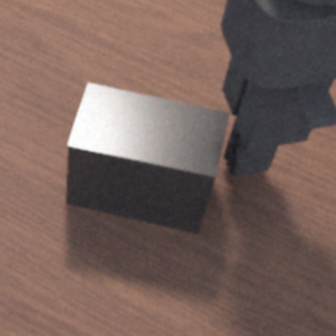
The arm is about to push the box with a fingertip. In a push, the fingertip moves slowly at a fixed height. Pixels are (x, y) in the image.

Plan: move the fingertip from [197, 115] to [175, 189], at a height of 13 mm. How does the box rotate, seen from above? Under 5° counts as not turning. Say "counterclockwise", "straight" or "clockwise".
clockwise
